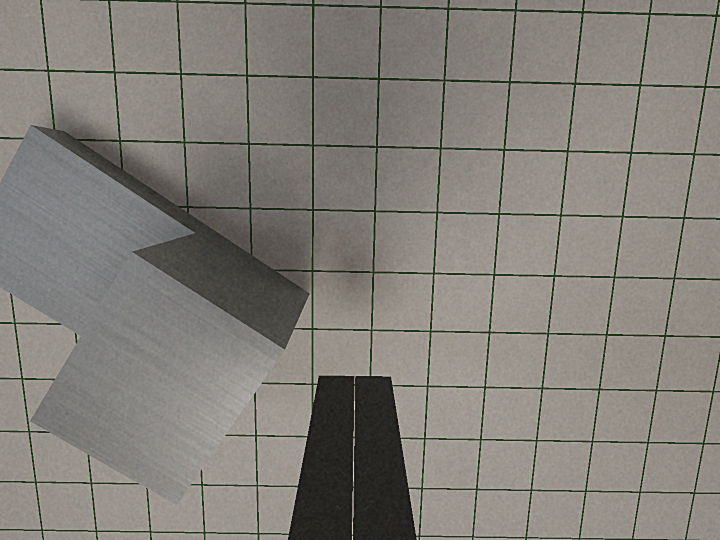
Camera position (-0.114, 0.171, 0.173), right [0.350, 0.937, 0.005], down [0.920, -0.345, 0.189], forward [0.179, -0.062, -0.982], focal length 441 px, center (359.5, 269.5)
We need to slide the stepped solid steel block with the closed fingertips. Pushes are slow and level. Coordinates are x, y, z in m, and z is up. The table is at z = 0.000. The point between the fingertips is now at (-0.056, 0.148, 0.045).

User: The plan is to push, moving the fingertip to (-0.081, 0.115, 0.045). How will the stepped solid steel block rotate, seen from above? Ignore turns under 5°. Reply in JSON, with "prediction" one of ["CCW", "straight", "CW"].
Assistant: {"prediction": "straight"}
